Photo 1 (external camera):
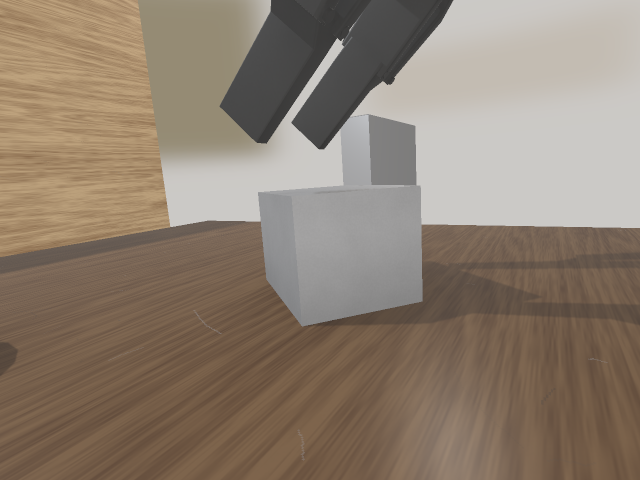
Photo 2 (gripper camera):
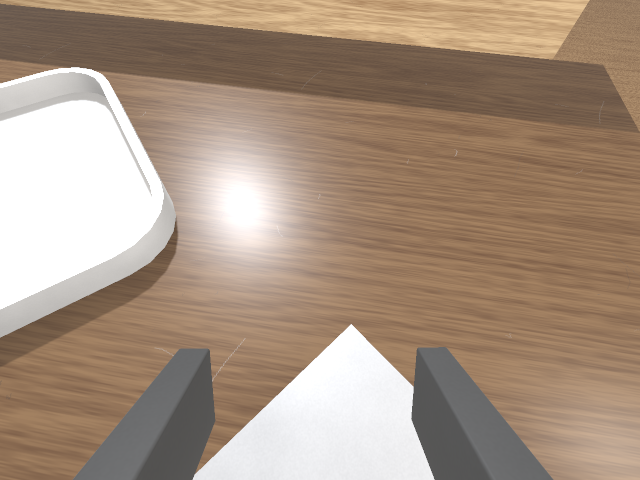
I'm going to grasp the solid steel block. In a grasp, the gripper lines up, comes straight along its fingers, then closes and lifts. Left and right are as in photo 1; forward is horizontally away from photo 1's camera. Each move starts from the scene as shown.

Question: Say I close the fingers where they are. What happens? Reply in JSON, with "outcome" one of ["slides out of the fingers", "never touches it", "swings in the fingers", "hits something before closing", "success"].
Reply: {"outcome": "never touches it"}

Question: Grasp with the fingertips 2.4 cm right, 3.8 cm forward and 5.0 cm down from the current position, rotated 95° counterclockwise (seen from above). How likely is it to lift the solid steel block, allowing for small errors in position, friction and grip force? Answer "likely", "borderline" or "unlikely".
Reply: unlikely

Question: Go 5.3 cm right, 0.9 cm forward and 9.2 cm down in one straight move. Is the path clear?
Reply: No.

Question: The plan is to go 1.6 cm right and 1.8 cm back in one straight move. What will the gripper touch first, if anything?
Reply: Nothing

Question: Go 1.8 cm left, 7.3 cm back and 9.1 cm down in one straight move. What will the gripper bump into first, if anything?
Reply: The solid steel block

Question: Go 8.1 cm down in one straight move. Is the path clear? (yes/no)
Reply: no
